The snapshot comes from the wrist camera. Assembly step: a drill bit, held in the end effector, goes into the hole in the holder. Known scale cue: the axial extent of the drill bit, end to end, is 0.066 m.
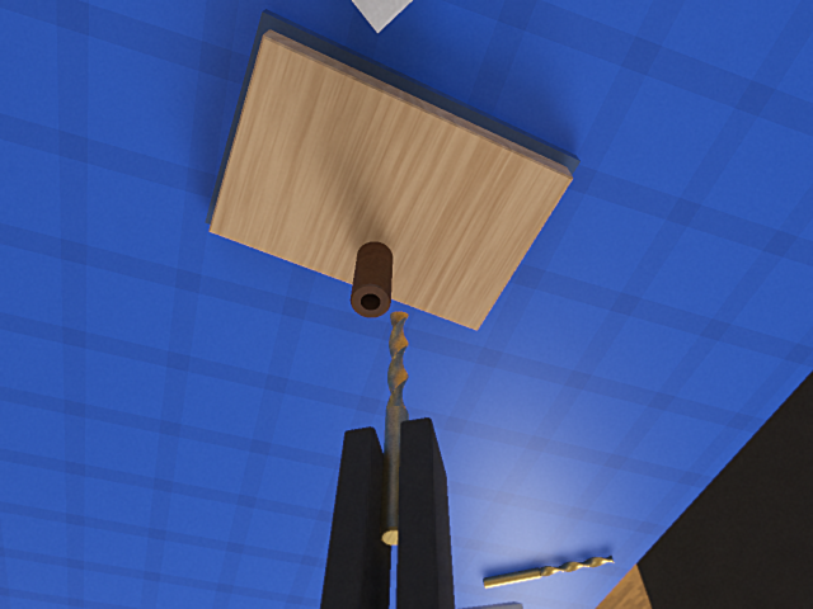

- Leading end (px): [399, 314]
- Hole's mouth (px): [370, 302]
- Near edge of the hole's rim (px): [370, 293]
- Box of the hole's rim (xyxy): [360, 293, 380, 310]
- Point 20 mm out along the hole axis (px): [366, 346]
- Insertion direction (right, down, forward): [-0.01, -0.57, 0.82]
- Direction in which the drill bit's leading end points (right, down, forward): [-0.01, -0.56, 0.83]
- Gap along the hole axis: 7.7 mm
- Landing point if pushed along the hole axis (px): [399, 298]
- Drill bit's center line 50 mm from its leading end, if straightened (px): [396, 463]
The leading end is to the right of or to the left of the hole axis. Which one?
Right
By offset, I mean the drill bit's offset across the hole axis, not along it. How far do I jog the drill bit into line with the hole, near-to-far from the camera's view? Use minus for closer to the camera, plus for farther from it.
+1.6 mm
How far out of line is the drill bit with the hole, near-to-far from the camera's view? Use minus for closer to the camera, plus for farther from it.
-1.6 mm
